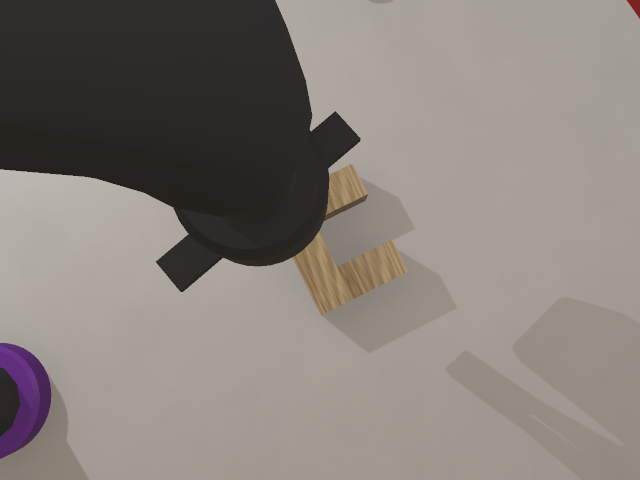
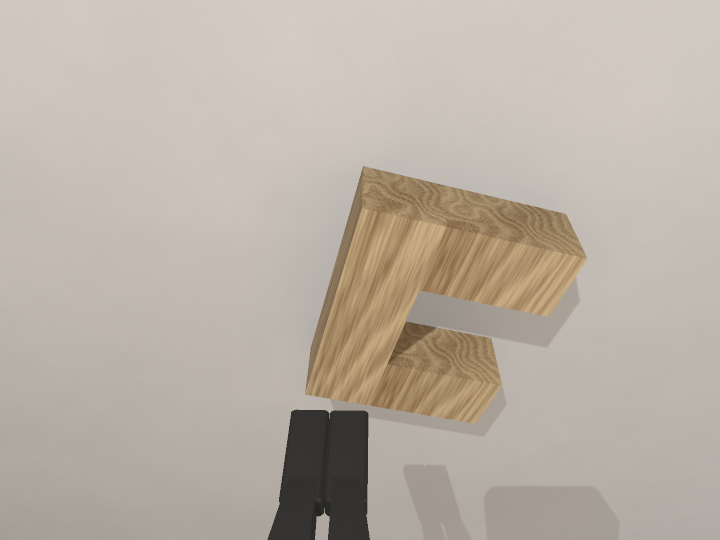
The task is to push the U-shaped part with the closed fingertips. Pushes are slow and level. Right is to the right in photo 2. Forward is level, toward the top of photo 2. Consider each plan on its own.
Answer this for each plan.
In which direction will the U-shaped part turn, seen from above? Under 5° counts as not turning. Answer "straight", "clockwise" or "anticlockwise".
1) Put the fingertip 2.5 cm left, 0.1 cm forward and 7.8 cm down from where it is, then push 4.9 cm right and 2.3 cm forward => clockwise
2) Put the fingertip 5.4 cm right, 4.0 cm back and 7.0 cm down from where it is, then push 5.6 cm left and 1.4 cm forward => straight
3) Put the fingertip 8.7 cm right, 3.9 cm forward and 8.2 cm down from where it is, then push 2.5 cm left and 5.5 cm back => clockwise
